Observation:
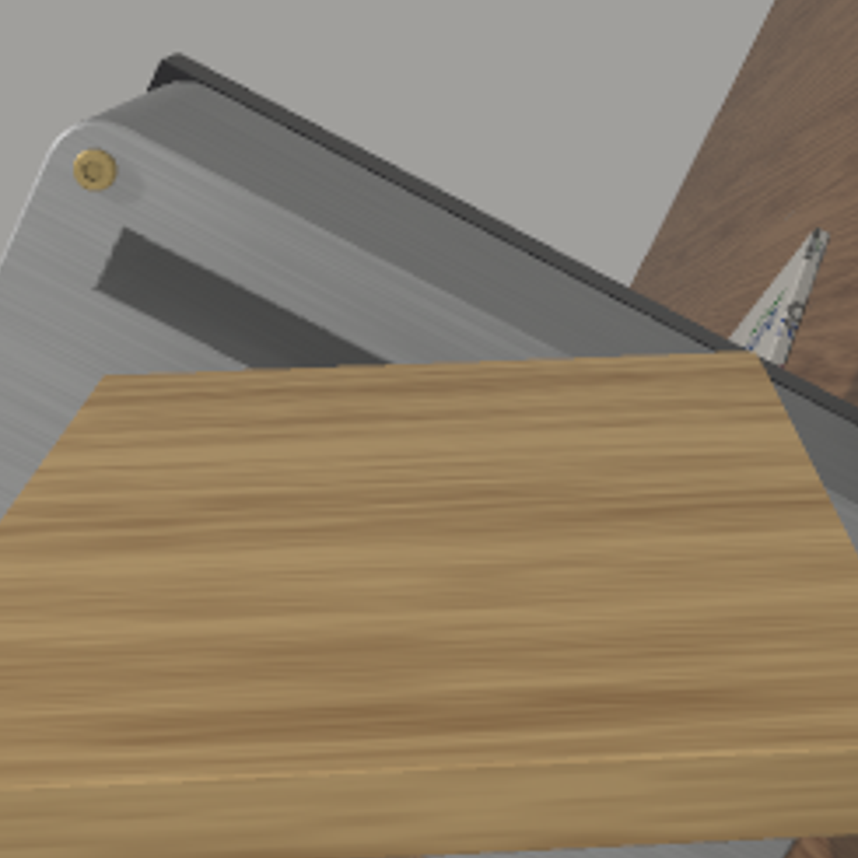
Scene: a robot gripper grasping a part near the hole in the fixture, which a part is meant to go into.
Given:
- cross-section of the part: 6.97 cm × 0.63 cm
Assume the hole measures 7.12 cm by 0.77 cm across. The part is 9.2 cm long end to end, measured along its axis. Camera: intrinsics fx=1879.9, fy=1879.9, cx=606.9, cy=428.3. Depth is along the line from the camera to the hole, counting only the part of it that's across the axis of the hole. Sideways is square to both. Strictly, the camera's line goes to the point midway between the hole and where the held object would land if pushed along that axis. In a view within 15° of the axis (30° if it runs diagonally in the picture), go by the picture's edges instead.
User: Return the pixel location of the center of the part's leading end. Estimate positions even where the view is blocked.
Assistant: (434, 390)
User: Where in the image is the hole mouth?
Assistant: (403, 408)
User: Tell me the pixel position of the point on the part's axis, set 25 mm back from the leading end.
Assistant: (426, 465)
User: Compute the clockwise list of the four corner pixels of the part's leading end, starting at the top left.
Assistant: (104, 374), (755, 350), (755, 406), (110, 430)
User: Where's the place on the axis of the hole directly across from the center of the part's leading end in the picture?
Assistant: (397, 420)
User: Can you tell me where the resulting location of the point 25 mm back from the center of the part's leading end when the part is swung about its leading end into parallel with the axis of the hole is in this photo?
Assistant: (405, 460)
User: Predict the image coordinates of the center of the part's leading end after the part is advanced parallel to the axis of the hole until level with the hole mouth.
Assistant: (438, 379)
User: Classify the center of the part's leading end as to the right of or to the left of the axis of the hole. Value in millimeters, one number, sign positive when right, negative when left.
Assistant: 2.3
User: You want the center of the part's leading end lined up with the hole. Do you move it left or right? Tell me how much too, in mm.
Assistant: 2.3 mm left
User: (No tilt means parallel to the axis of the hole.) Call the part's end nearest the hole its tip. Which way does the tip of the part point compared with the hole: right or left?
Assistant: Left
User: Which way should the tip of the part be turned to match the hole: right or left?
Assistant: Right
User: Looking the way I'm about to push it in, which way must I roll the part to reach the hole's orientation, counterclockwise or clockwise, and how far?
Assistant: Clockwise, 29°.
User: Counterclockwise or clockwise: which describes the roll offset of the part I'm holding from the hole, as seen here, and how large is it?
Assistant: Counterclockwise, 29°.
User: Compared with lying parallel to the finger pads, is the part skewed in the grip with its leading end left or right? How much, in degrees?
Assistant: 4° left
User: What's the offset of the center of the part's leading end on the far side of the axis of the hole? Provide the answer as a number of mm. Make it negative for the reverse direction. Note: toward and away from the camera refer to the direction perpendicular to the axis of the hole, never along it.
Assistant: -4.7
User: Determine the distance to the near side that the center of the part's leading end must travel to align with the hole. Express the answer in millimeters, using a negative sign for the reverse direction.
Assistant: -4.7
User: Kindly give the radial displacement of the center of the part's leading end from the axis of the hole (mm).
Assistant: 5.2
